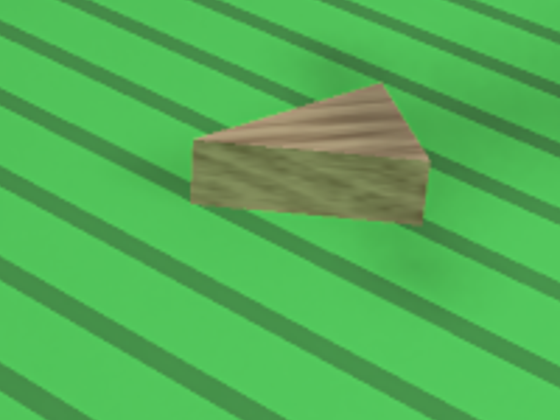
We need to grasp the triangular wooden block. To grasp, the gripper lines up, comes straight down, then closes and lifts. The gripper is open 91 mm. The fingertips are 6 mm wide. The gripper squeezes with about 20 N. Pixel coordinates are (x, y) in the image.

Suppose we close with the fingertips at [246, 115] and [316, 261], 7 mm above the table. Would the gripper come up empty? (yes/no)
no
